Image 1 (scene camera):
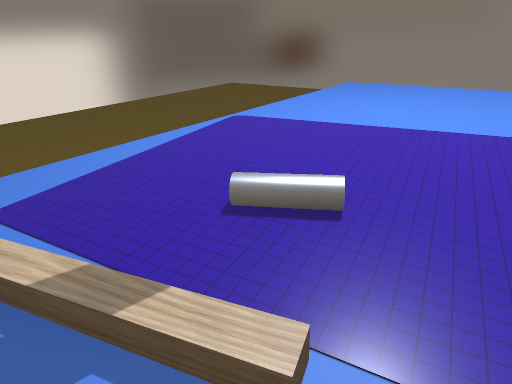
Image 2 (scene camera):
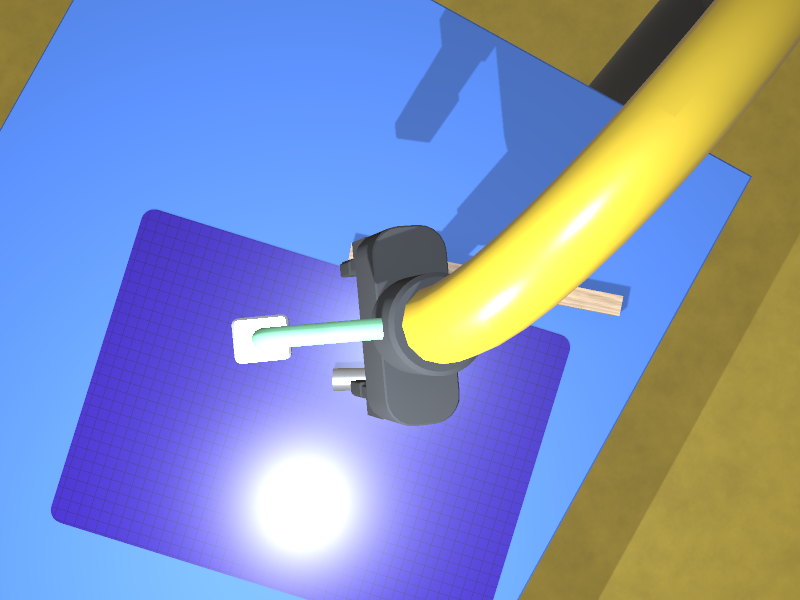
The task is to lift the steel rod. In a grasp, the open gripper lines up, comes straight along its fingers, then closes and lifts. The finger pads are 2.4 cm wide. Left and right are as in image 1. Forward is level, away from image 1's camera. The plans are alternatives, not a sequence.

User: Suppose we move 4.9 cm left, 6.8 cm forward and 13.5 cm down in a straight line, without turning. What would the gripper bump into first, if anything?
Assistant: Nothing

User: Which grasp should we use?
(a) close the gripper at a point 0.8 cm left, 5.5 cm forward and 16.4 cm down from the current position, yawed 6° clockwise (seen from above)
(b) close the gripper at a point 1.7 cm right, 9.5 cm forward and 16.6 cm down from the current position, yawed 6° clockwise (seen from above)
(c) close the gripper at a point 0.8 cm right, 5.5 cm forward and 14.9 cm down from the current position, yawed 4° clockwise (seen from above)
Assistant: (a)

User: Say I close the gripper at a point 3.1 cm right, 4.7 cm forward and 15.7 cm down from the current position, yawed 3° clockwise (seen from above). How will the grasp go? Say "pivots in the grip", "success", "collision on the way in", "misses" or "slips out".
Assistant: success

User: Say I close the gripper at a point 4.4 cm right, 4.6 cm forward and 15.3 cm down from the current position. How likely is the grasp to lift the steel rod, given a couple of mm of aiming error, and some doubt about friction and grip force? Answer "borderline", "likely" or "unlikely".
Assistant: borderline

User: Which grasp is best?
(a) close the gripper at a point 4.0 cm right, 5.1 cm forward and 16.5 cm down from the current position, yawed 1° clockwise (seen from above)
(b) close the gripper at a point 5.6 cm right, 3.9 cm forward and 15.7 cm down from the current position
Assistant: (a)

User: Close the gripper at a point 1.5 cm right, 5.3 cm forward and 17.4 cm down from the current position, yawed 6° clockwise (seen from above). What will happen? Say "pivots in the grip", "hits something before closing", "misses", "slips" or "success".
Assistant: hits something before closing

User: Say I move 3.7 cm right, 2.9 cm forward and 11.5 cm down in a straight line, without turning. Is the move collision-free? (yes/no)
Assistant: yes
